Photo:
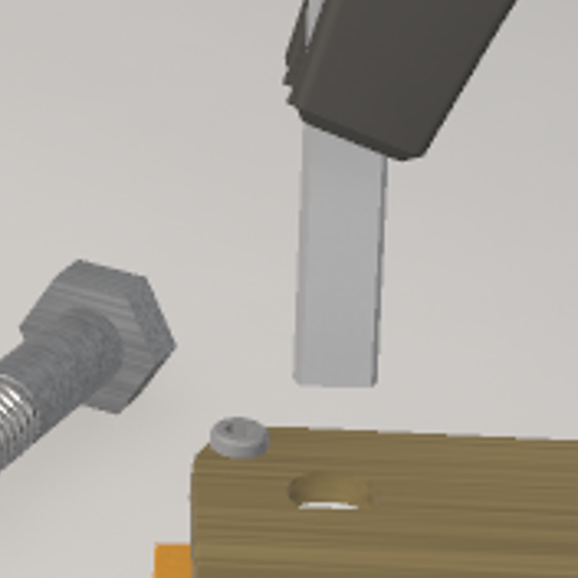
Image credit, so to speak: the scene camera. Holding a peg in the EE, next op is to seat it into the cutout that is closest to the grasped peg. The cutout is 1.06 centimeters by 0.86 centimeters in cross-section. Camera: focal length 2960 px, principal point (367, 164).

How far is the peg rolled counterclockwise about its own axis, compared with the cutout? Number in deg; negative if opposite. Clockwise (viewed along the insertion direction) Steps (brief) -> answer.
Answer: Across its tip, its midline runs from (293, 377) to (376, 378)
Matched to the cutout, that would run from (293, 377) to (376, 378)
So it's rolled about 0°
=> 0
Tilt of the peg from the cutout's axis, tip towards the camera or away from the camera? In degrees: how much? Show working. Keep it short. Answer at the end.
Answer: If it were straight, the peg would be seen about 64° from end-on
It's seen about 69° from end-on
Its back end leans 69 - 64 = 5° away from the camera, so its tip points towards the camera
=> towards, 5°
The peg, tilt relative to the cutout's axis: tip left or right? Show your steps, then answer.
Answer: Tip at (335, 378)
20 mm back along its center line: (342, 205)
If it were straight, that would be at (350, 212)
The difference has a component of 8.7 px left
At about 9.26 px/mm, that's 8.7 / 9.26 = 0.9 mm
Its back end leans asin(0.9 / 20) = 3° that way, so its tip points right
=> right
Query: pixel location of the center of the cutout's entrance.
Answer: (334, 493)
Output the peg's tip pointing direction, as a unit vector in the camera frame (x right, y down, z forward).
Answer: [-0.05, 0.96, 0.28]
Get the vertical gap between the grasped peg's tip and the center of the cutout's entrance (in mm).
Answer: 14.3 mm
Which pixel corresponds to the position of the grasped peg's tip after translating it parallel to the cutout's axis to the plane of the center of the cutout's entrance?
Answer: (324, 492)
